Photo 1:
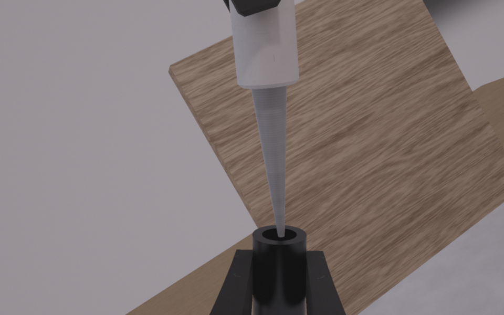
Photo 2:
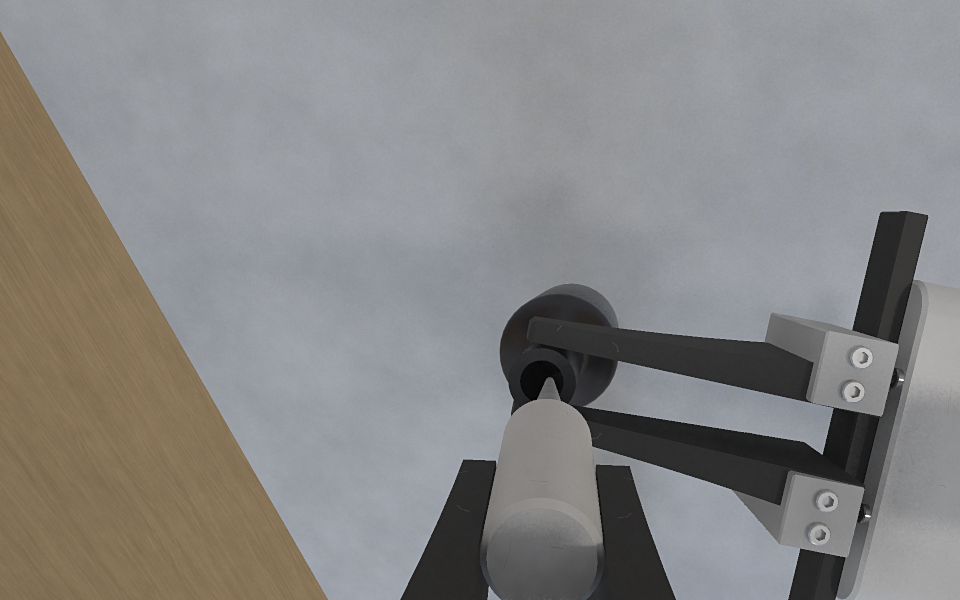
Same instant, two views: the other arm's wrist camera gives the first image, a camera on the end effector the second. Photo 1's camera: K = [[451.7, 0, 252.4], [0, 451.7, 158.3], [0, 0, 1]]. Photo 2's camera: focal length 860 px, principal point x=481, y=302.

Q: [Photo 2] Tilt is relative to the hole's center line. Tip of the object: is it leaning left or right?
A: Left.
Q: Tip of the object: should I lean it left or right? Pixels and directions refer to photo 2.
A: Right.
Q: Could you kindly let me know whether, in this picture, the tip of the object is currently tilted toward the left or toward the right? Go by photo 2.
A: The tip is tilted toward the left.
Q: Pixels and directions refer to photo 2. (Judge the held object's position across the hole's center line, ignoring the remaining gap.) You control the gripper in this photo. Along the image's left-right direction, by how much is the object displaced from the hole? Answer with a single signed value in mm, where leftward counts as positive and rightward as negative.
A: -2 mm
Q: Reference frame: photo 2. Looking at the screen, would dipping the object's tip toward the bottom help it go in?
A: Yes
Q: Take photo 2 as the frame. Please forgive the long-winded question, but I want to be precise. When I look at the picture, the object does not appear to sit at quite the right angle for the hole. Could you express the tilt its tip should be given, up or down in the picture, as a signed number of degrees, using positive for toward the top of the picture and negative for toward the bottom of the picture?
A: -5°
